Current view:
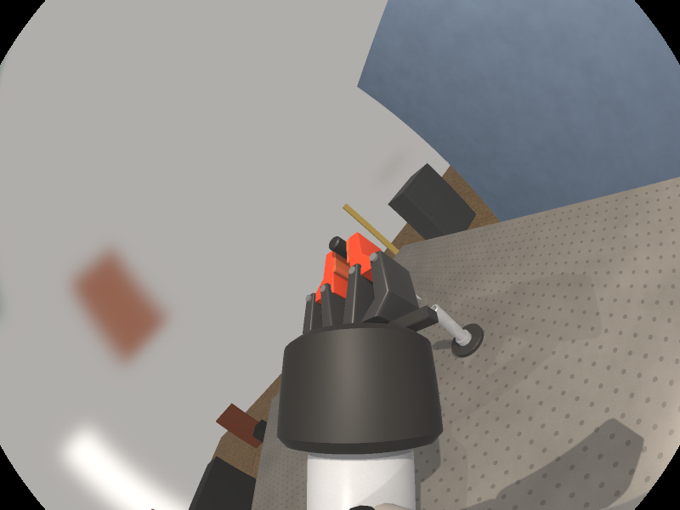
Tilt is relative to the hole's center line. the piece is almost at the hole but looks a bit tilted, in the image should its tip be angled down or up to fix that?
its tip should be angled down.

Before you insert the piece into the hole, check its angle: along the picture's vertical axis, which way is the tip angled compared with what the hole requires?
Up

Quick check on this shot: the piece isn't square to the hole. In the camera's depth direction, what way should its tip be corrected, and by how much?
Toward the camera, 27°

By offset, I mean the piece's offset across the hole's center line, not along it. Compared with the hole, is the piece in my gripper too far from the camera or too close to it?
It's too far from the camera.

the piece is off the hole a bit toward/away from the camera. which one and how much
away, 10.9 mm
